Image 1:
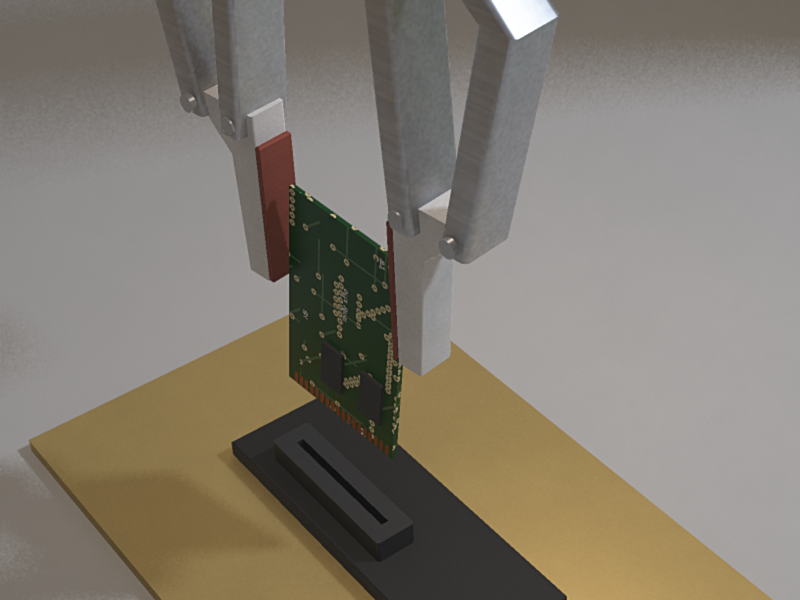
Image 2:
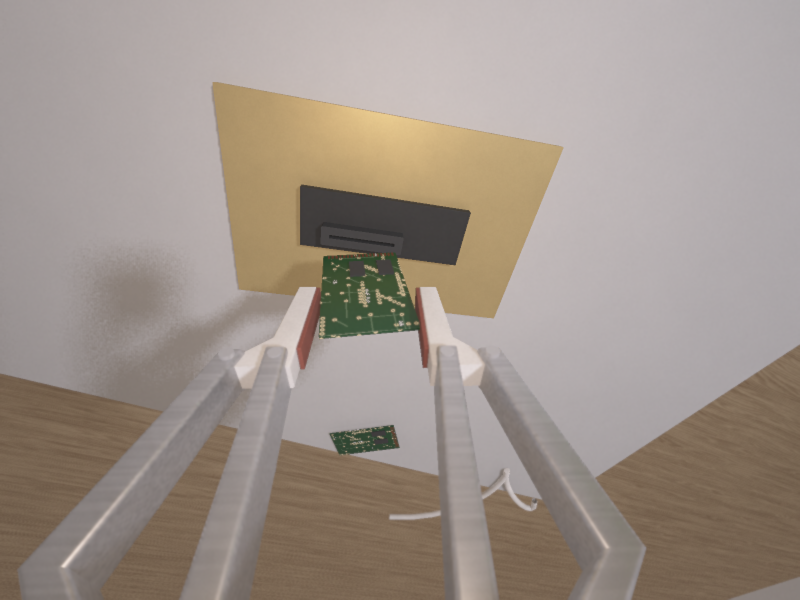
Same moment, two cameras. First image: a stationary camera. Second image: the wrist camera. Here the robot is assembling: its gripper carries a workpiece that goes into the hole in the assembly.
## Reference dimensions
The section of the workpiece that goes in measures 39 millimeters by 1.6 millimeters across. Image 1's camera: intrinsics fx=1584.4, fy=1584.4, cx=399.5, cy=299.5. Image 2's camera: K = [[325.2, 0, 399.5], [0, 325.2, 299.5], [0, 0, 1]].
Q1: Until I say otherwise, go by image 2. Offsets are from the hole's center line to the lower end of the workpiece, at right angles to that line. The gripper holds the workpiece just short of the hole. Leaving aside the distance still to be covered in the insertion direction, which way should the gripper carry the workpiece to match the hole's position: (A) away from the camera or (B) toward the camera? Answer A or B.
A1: A
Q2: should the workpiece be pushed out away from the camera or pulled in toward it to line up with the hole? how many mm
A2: pushed out away from the camera, 1.7 mm
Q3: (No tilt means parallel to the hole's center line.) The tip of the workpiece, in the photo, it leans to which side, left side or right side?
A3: left
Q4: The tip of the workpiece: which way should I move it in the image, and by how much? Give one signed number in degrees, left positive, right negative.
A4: -7°
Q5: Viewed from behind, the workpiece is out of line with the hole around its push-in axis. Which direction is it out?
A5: Counterclockwise
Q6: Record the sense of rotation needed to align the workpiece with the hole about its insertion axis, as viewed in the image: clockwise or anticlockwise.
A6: clockwise
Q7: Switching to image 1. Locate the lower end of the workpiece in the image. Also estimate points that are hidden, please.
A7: [341, 415]
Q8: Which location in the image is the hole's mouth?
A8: [341, 480]
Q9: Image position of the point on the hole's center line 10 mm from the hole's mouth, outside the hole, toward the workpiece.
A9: [338, 453]
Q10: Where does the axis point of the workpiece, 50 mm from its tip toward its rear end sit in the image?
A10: [346, 275]
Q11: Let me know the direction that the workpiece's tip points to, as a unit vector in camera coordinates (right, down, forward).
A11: [-0.05, 0.72, 0.70]
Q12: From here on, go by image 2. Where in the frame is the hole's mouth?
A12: [362, 241]
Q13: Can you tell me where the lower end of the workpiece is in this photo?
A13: [359, 255]
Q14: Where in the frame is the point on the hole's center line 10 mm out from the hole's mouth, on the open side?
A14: [361, 248]
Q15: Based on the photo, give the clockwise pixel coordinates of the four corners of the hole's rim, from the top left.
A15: [329, 234], [394, 243], [394, 247], [328, 238]
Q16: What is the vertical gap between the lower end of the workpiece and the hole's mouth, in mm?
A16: 22.5 mm
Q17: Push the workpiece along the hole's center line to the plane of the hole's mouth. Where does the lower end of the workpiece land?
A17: [362, 238]
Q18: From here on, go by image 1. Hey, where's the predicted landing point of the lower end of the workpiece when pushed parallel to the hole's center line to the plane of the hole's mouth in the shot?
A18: [346, 477]
